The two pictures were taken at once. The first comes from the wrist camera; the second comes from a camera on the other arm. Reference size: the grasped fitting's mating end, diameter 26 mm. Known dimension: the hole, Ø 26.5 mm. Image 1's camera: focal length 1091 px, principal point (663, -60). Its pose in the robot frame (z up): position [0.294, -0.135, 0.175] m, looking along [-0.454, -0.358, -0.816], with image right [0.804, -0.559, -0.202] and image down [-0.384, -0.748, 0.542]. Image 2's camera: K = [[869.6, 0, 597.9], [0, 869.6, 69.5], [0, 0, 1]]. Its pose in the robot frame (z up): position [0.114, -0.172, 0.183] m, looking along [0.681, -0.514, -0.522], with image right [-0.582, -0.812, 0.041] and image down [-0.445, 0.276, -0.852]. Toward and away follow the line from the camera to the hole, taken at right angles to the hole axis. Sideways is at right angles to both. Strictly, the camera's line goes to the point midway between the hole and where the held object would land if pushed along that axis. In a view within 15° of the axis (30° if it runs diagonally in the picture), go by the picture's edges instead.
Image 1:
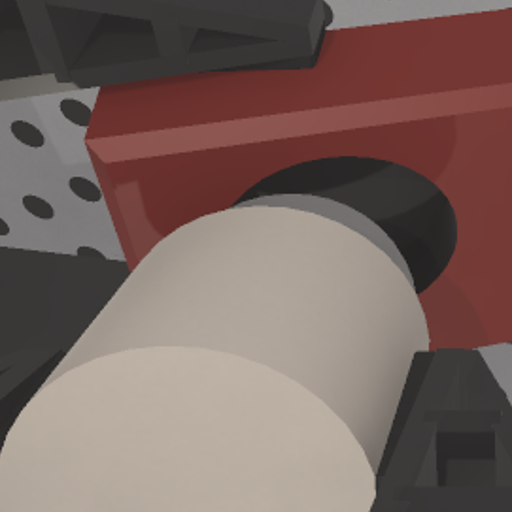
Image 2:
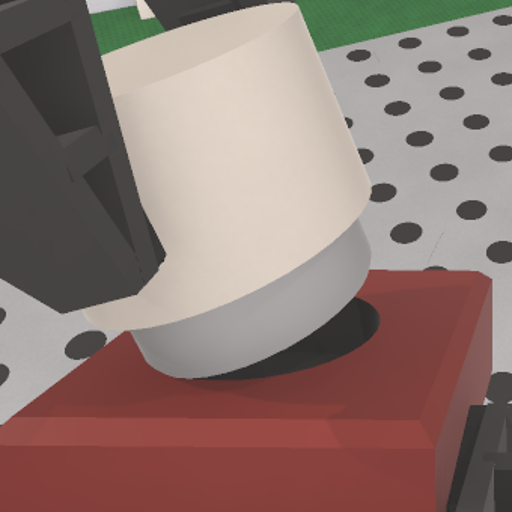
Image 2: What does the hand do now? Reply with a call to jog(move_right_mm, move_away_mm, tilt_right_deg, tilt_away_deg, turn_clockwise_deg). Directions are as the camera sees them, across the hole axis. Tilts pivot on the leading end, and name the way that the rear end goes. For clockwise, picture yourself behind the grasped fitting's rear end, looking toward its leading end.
jog(0.1, 4.7, 20, 6, 0)
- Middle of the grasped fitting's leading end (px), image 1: (300, 293)
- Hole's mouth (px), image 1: (340, 243)
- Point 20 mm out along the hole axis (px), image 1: (338, 393)
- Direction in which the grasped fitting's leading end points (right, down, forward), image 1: [-0.02, -0.27, 0.96]
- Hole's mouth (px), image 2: (267, 329)
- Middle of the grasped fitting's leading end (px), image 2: (265, 303)
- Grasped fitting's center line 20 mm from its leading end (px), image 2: (192, 150)
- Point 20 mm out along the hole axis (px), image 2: (262, 166)
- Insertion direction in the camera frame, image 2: [-0.01, 0.99, 0.11]
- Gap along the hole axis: 5.0 mm
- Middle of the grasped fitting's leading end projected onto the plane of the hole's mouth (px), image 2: (267, 345)
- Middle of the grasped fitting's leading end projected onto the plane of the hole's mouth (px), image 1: (302, 259)
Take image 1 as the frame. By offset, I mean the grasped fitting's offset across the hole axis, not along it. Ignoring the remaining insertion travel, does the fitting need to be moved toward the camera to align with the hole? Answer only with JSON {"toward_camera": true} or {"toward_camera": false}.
{"toward_camera": true}
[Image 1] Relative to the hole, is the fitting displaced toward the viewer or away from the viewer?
Away from the viewer
